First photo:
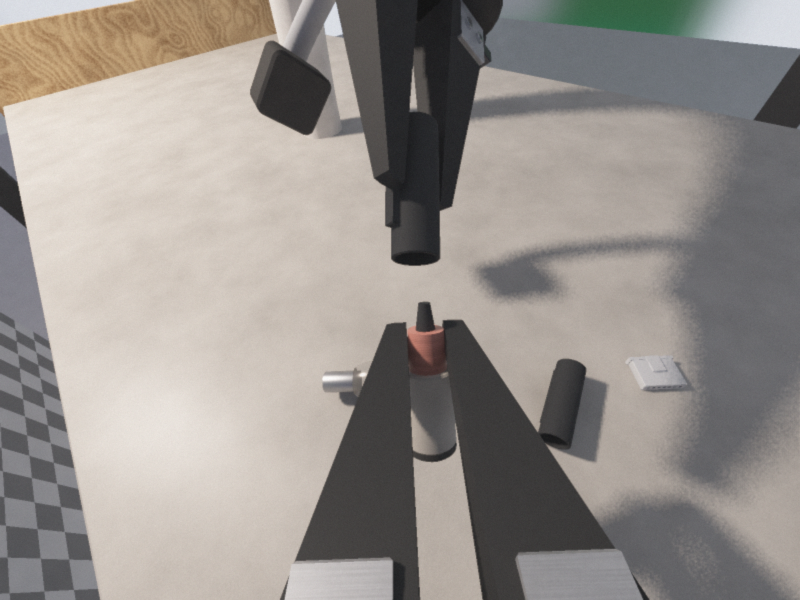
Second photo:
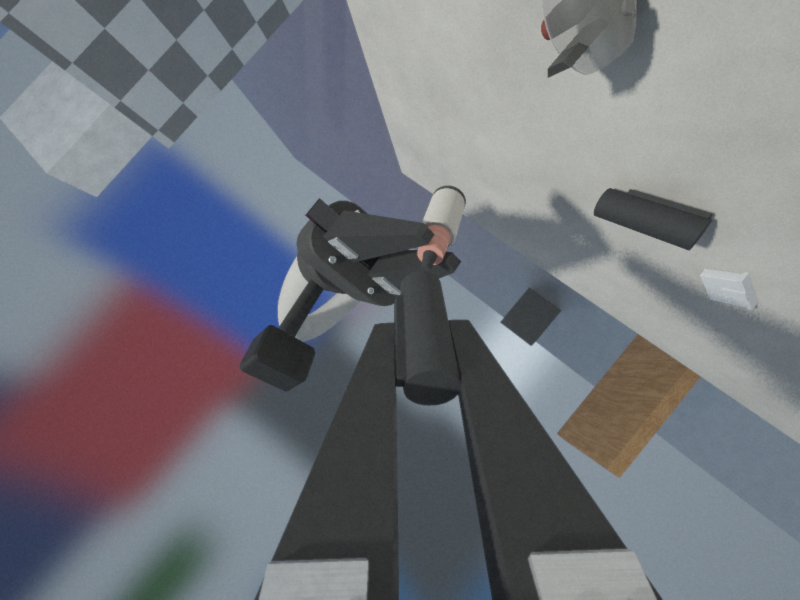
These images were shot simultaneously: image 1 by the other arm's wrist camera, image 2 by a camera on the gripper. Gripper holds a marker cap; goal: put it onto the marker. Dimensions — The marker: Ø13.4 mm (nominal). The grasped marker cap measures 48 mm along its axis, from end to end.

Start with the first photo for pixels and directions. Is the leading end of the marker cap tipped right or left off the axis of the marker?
Left
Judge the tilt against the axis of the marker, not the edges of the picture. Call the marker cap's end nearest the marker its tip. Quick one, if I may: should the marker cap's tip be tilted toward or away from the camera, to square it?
Away
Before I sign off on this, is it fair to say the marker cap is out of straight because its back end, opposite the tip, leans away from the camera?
Yes
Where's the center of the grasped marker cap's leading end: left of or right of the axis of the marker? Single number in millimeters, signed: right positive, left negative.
-2.1
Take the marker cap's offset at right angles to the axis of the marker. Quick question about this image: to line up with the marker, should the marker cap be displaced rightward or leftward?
It should be displaced rightward.
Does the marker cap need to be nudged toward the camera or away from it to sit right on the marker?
Toward it
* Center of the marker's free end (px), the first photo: (424, 302)
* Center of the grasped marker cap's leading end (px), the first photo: (415, 259)
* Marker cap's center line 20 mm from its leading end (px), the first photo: (415, 202)
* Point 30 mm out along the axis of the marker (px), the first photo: (419, 207)
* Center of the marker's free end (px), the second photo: (425, 269)
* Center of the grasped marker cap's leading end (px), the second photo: (420, 287)
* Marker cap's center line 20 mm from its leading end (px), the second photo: (424, 321)
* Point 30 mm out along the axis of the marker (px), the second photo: (406, 324)
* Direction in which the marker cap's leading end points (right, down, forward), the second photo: [-0.02, -0.63, 0.78]
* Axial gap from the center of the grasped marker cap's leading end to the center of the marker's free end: 14.0 mm
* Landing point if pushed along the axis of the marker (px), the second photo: (428, 263)
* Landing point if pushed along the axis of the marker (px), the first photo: (417, 300)
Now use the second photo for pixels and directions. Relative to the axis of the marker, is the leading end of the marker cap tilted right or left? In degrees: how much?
14.6° left
